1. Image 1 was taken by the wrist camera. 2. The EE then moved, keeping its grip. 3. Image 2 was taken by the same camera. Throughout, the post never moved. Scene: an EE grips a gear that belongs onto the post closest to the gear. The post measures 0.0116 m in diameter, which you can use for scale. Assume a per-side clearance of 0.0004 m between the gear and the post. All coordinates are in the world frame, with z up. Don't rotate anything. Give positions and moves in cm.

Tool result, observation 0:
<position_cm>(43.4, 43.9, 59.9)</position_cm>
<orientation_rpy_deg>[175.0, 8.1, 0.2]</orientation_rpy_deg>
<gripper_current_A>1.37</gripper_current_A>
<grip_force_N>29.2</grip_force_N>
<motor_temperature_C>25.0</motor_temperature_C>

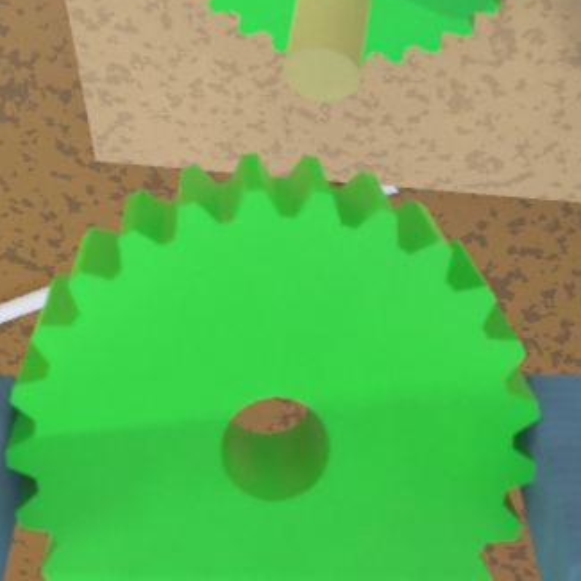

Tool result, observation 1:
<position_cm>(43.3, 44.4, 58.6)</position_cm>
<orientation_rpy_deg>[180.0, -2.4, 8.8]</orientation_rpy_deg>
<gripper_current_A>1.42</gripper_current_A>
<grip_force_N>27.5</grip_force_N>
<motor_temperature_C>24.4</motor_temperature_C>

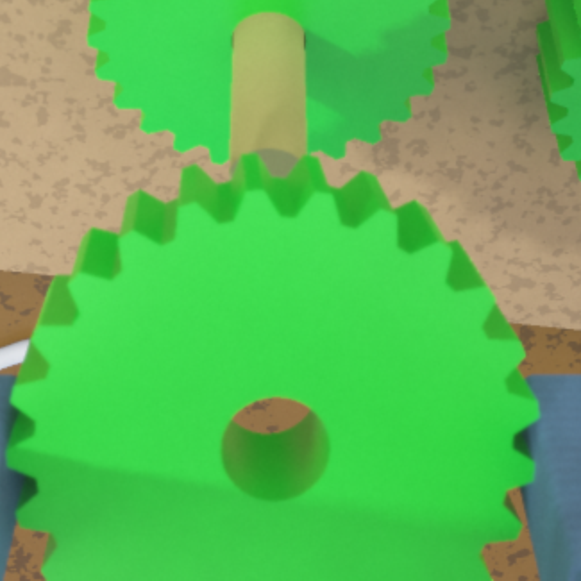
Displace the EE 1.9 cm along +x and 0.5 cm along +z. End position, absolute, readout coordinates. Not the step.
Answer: (45.2, 44.4, 59.1)

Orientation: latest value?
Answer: [180.0, -2.4, 8.8]

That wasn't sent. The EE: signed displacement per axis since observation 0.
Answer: (-0.1, 0.5, -1.3)
